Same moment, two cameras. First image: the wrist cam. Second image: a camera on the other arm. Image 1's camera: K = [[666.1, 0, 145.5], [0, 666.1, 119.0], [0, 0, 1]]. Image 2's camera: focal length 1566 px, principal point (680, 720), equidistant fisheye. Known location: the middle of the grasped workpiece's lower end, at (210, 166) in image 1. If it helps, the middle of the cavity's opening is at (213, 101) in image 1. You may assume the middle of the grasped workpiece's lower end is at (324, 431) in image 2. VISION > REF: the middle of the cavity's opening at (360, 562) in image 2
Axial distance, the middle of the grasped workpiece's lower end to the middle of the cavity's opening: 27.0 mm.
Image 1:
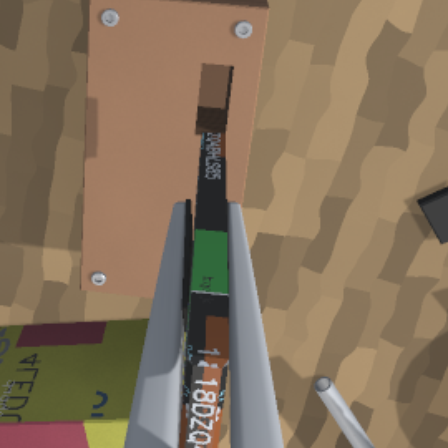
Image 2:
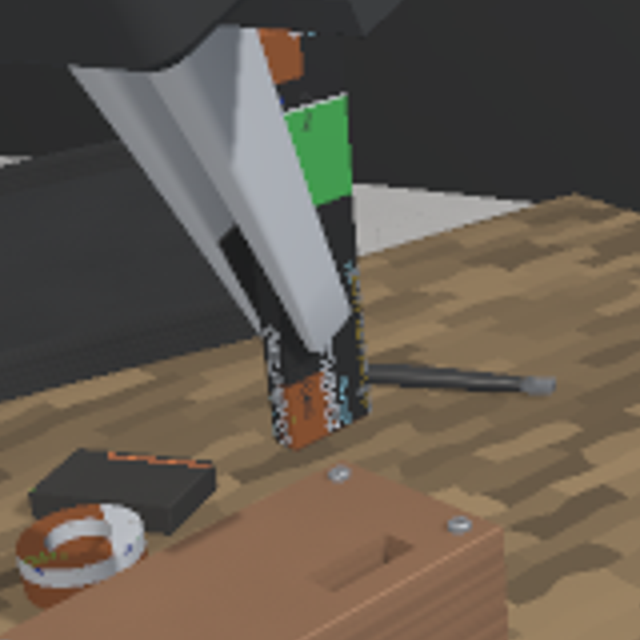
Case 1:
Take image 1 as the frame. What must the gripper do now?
Move the grasped workpiece 5 mm towards the camera. Then guide it straight in.
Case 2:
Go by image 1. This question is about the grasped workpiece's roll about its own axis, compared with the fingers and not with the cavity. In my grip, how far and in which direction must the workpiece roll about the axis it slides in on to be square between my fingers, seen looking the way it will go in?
6° counterclockwise
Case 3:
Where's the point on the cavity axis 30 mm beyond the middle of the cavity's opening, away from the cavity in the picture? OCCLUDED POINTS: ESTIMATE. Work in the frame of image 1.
(212, 152)
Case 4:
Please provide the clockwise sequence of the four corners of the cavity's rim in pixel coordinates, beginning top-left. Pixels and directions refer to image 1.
(202, 63), (233, 66), (225, 138), (194, 134)
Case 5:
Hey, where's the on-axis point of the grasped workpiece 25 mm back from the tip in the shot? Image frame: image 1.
(208, 228)
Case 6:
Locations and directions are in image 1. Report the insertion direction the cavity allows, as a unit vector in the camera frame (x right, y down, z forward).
[0.10, -0.38, 0.92]
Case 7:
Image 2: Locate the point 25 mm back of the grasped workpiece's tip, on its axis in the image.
(309, 287)
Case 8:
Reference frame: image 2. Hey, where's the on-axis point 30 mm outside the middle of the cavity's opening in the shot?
(345, 404)
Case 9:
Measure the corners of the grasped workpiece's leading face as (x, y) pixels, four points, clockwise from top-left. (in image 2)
(282, 445), (351, 411), (365, 416), (296, 451)
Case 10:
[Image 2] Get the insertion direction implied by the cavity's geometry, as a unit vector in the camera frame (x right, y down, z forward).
[-0.02, 0.80, 0.59]
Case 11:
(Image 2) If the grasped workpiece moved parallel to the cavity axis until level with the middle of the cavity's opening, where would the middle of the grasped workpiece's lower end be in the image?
(339, 573)
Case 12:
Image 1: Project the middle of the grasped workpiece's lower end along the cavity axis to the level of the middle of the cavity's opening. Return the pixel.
(211, 118)
